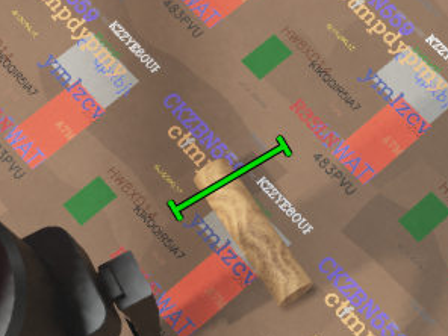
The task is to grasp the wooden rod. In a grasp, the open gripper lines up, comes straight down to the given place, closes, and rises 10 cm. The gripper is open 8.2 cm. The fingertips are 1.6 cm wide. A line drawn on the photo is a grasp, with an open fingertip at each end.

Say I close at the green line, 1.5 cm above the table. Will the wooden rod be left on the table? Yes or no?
No
